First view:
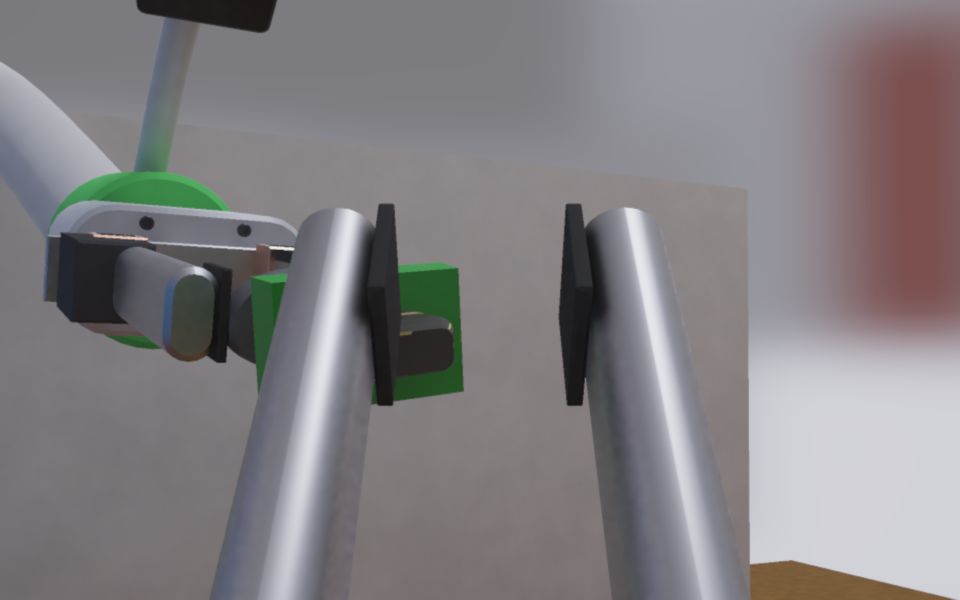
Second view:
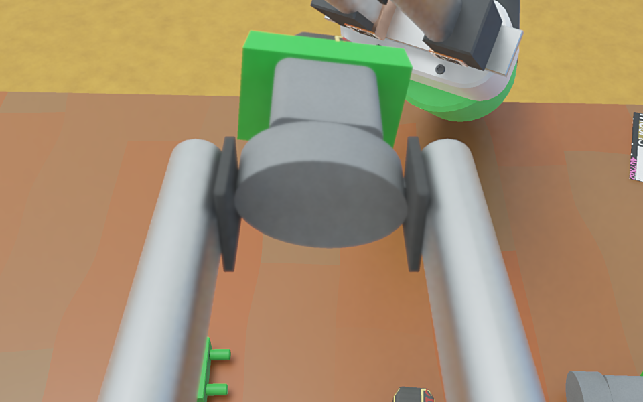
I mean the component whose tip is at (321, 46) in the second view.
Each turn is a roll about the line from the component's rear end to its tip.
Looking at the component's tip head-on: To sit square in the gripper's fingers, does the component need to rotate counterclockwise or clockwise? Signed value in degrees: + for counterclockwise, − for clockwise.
-7
